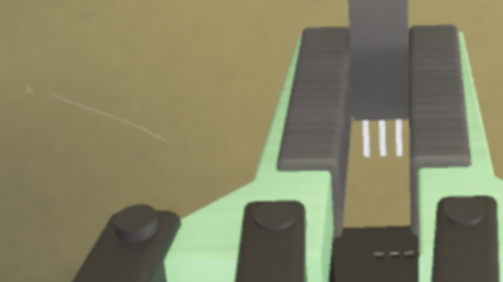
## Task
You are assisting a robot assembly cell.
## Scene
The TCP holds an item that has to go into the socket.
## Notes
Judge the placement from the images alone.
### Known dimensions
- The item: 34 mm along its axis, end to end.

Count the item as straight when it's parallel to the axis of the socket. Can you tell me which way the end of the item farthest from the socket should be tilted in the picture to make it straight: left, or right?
Right

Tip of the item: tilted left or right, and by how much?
Right by 5°

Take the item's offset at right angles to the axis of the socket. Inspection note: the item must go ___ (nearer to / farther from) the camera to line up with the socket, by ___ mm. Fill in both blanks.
Farther from, 0.9 mm

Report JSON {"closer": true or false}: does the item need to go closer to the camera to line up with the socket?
{"closer": false}

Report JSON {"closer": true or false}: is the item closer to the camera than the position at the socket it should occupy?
{"closer": true}

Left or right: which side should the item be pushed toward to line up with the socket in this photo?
right

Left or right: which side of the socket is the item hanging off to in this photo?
left

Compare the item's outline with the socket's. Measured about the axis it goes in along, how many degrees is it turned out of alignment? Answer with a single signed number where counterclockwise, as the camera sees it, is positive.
-7 degrees

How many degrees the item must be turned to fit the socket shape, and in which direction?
7° counterclockwise
